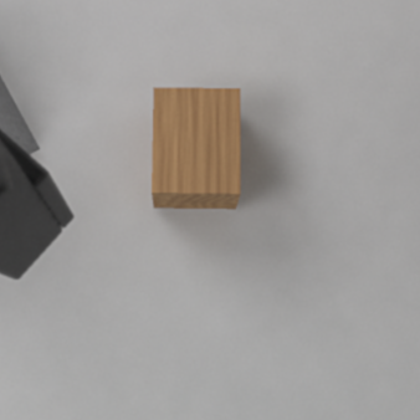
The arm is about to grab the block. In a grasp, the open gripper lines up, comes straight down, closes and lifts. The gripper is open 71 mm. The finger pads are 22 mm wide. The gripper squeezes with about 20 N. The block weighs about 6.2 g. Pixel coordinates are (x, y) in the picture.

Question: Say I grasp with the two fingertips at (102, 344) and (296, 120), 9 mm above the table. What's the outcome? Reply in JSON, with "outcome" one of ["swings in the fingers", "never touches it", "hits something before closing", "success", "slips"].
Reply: {"outcome": "slips"}
